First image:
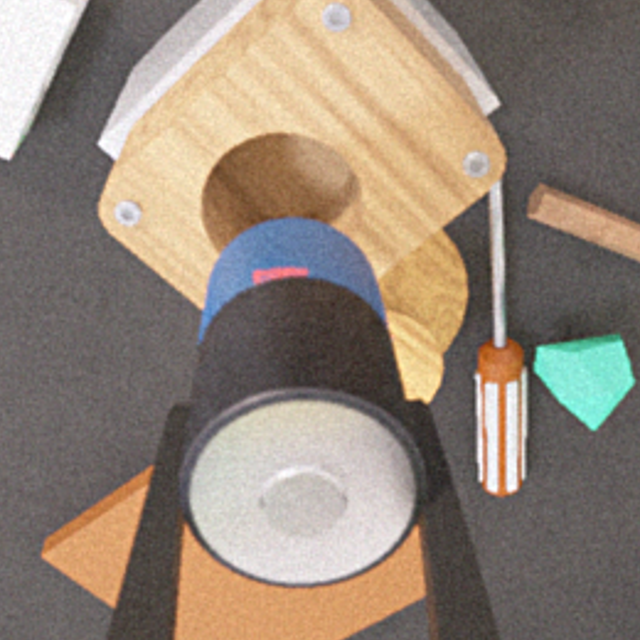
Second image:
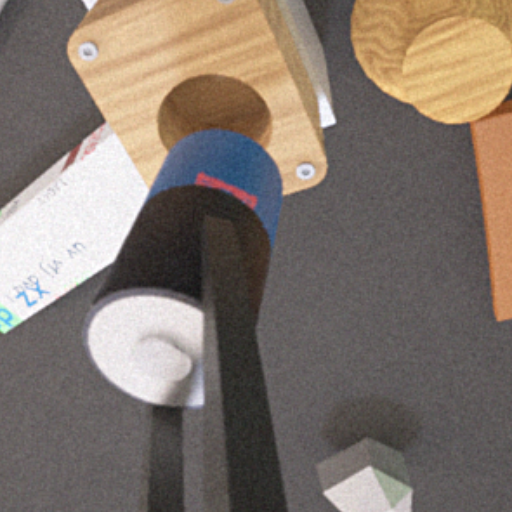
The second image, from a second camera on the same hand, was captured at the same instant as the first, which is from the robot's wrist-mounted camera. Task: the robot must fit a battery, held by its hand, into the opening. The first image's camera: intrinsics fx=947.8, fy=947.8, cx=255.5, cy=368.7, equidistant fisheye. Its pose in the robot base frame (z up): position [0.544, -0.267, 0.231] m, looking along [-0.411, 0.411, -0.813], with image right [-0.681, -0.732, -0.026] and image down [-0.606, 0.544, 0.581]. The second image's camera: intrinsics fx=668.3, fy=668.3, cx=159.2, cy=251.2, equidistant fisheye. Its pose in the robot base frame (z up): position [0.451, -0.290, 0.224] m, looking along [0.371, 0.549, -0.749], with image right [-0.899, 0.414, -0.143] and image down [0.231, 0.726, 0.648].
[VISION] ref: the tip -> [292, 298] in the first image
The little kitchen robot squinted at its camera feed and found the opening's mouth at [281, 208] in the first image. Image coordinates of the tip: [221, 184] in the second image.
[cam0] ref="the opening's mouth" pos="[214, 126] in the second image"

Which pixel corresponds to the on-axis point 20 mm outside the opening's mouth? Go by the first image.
[281, 265]

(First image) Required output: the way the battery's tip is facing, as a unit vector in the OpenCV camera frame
[0.01, -0.48, 0.88]

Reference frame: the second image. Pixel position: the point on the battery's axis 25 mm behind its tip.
[196, 256]

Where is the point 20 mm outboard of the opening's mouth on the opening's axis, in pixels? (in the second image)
[207, 172]

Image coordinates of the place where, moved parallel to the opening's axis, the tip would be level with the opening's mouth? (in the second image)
[228, 125]

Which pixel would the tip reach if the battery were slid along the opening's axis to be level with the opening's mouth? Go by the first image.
[291, 224]

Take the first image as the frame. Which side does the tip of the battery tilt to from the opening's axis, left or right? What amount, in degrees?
Left, 0.9 deg

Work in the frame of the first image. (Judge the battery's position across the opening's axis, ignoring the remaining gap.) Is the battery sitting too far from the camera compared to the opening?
Yes

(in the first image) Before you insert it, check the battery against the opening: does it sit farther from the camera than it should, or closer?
Farther

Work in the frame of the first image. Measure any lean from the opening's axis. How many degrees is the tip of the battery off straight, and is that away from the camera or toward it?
6.9°, away from the camera

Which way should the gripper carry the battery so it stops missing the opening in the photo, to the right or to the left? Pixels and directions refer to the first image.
It should carry it to the left.

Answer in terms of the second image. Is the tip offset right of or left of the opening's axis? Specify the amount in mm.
Right, 3.3 mm

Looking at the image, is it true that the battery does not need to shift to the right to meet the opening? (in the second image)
Yes
